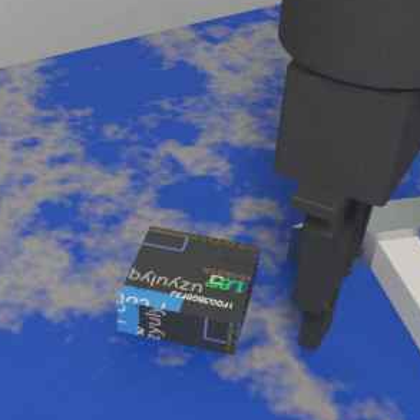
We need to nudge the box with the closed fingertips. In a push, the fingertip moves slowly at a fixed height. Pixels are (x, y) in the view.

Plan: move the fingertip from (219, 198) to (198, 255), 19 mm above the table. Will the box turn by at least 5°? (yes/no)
no
